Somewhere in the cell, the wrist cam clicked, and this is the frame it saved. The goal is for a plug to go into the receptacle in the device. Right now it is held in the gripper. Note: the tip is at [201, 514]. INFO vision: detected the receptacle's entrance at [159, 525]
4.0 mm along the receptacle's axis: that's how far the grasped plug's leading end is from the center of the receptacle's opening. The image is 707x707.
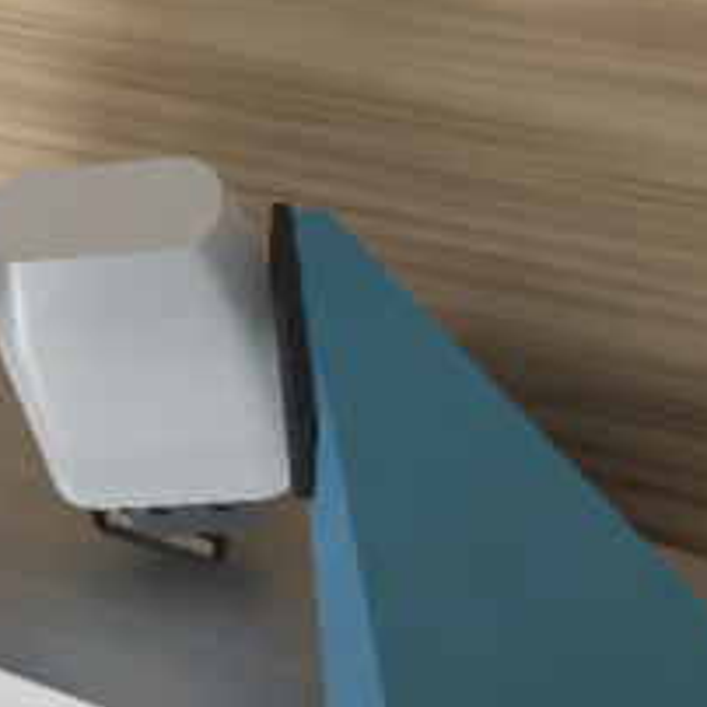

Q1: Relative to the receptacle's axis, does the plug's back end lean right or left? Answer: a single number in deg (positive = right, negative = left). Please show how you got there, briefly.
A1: Tip at [201, 514]
20 mm back along its center line: [137, 321]
If it were straight, that would be at [210, 344]
The difference has a component of 74.3 px left
At about 19.02 px/mm, that's 74.3 / 19.02 = 3.9 mm
Its back end leans asin(3.9 / 20) = 11° that way, so its tip points right
Answer: -11
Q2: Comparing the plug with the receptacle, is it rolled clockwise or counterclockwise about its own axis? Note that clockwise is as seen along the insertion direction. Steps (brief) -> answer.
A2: Across its tip, its midline runs from [133, 518] to [270, 510]
Matched to the receptacle, that would run from [136, 498] to [268, 530]
So it's rolled about 16° counterclockwise
Answer: Counterclockwise
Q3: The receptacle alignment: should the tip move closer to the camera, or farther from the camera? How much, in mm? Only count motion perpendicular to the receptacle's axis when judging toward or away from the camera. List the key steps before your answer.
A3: Tip at [201, 514], receptacle at [159, 525]
Gap along the axis ≈ 4.0 mm
Pushed straight in, it lands at [200, 543]
Its miss has a component of 14.6 px closer to the camera
Scale that way ≈ 17.98 px/mm
Offset = 14.6 / 17.98 = 0.8 mm
Answer: Farther, 0.8 mm
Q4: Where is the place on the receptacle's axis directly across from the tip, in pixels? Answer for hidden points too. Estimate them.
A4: [160, 496]
